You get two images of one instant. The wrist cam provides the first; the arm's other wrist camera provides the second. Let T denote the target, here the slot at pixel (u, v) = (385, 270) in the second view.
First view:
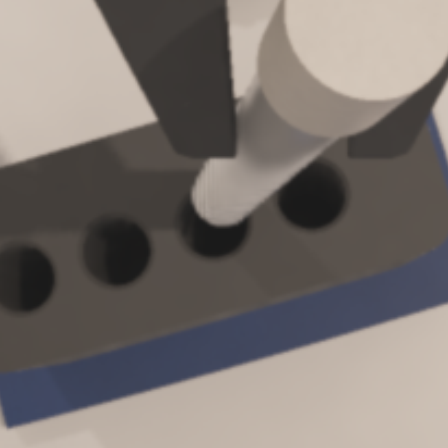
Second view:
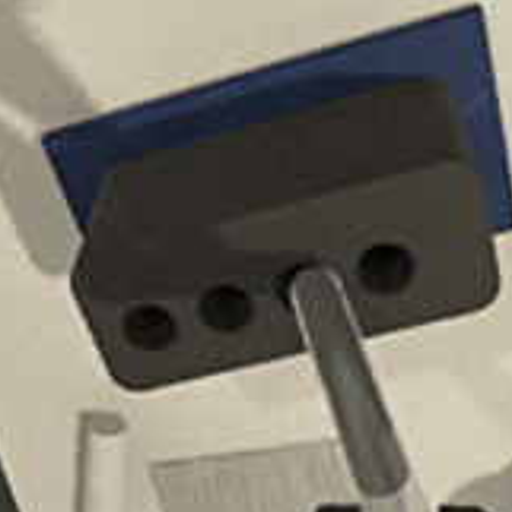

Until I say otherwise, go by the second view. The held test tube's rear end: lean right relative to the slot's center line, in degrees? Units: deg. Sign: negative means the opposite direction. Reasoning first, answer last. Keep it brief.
Tip at [314, 287]
50 mm back along its center line: [371, 447]
If it were straight, that would be at [321, 449]
The difference has a component of 50.6 px right
At about 6.87 px/mm, that's 50.6 / 6.87 = 7.4 mm
Its rear end leans asin(7.4 / 50) = 9° that way, so its tip points left
Final answer: 9

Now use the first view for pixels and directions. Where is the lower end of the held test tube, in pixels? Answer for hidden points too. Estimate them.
[222, 195]

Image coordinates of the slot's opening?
[311, 194]

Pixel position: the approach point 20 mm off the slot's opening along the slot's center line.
[313, 178]

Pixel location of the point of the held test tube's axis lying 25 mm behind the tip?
[240, 174]

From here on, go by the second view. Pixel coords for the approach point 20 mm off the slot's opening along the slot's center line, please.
[393, 324]

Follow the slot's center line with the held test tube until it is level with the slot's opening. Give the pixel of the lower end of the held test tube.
[314, 273]

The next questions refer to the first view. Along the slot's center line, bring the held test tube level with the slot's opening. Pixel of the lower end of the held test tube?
[225, 199]

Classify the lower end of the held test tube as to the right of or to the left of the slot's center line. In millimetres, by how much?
13.2 mm left

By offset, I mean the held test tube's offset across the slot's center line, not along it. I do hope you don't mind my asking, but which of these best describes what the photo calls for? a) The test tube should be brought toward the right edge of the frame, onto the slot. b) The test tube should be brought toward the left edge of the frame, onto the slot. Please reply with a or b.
a

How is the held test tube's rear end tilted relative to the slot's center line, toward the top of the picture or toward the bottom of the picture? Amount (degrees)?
0 degrees

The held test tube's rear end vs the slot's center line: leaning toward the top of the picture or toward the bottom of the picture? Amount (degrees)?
0 degrees
